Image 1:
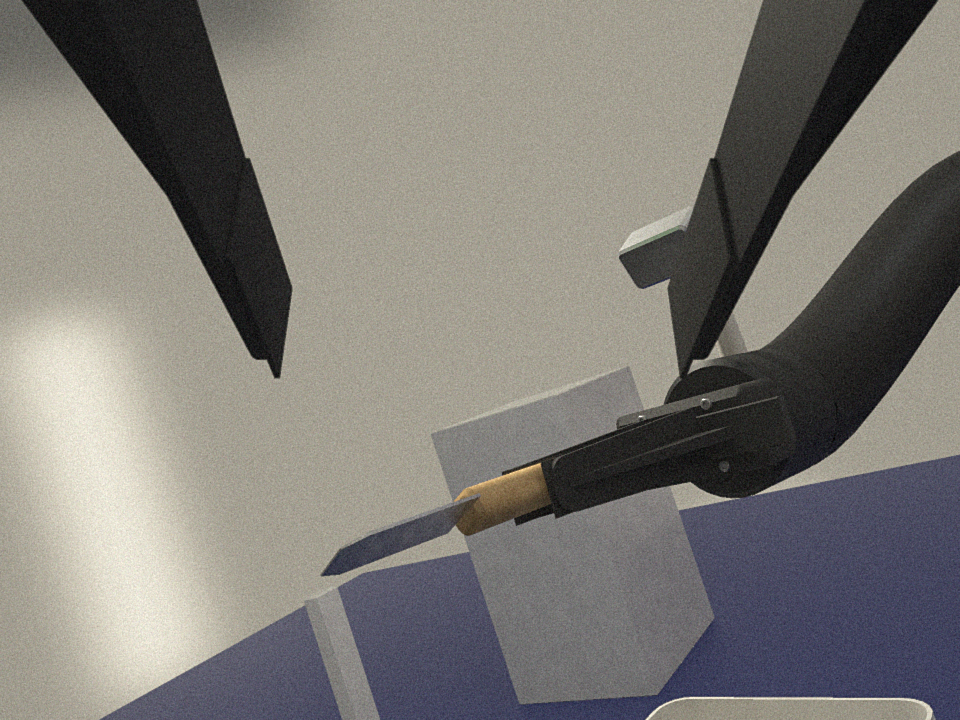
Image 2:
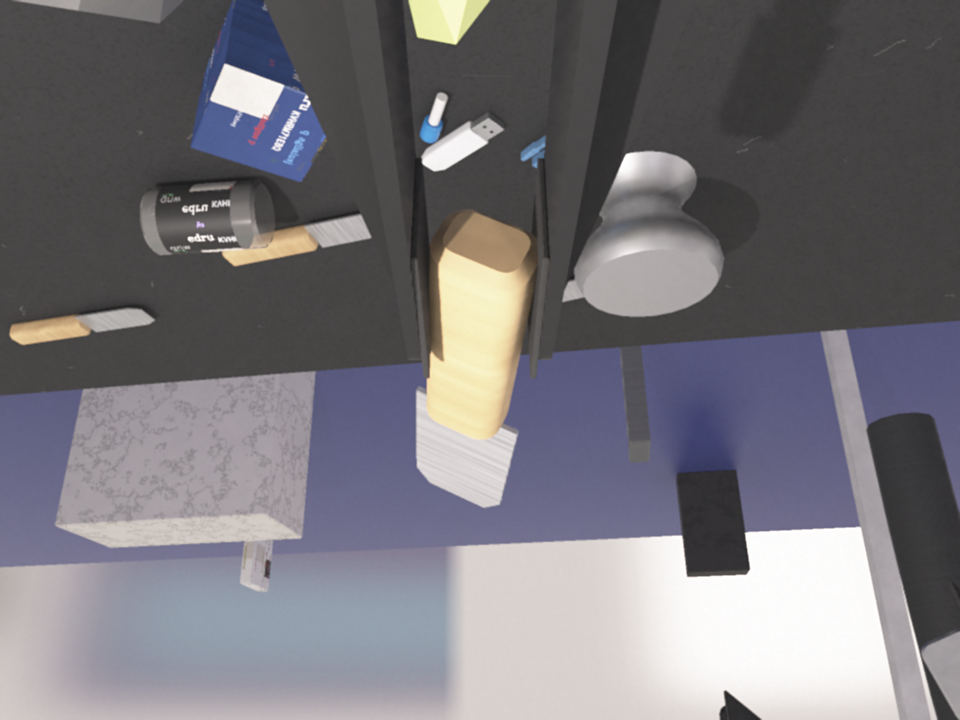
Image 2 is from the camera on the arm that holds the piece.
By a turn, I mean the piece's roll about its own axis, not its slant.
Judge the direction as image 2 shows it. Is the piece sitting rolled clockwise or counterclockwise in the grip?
clockwise

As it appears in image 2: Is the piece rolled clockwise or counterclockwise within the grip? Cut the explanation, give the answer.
clockwise

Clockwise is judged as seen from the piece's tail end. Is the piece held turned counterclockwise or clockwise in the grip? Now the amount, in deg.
25° clockwise

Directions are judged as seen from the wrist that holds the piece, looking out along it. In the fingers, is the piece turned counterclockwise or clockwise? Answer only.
clockwise
